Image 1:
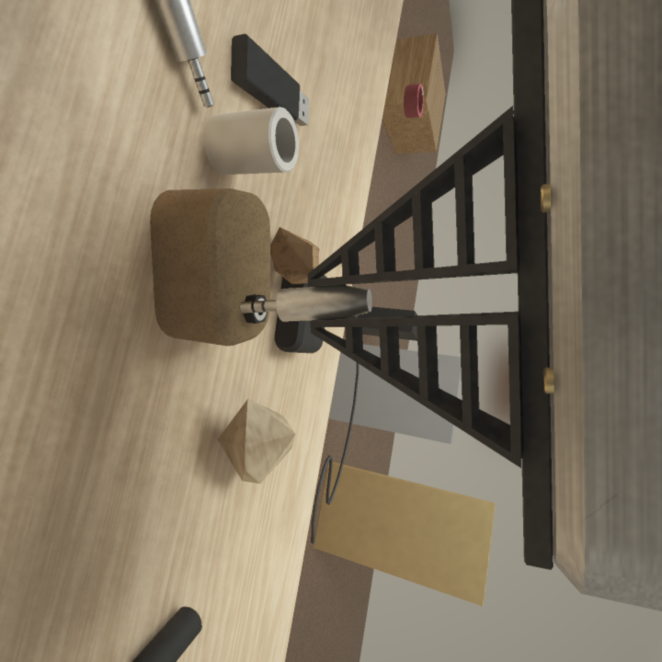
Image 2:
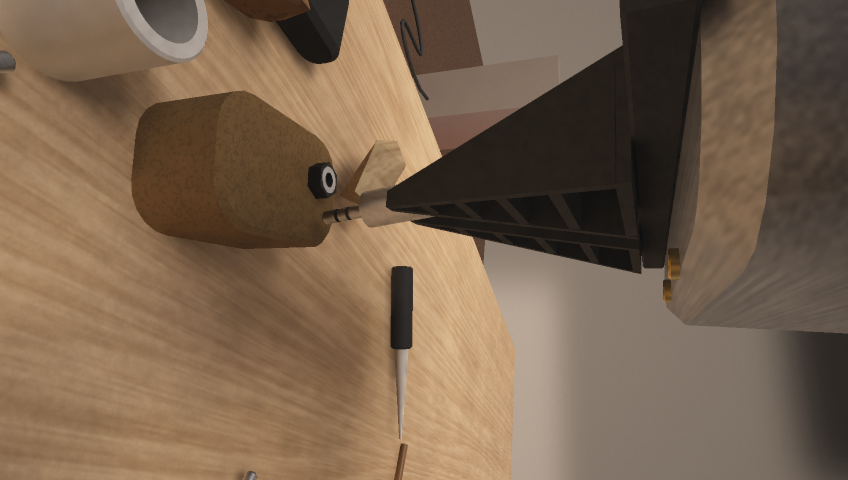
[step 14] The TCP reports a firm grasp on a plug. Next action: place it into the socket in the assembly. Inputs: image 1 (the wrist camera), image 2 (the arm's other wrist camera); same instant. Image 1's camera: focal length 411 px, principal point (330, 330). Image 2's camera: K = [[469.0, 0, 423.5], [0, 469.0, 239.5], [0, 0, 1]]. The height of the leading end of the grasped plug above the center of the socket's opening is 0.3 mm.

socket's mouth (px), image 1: (260, 309)
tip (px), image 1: (241, 307)
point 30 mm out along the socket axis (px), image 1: (344, 318)
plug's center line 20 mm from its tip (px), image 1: (301, 304)
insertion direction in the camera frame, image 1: [-0.92, -0.11, 0.38]
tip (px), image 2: (324, 218)
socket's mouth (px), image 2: (329, 180)
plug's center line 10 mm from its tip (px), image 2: (355, 212)
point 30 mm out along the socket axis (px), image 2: (432, 172)
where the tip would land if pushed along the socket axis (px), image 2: (323, 218)
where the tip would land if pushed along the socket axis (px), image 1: (240, 307)
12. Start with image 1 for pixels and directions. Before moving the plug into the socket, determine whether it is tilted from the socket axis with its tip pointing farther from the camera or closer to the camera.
closer
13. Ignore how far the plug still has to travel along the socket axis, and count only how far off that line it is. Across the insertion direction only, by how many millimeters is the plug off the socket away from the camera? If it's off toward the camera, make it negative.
-11.4 mm
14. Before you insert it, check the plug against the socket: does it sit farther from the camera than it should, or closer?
Closer
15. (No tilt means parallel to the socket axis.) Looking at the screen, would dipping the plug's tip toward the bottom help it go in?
No
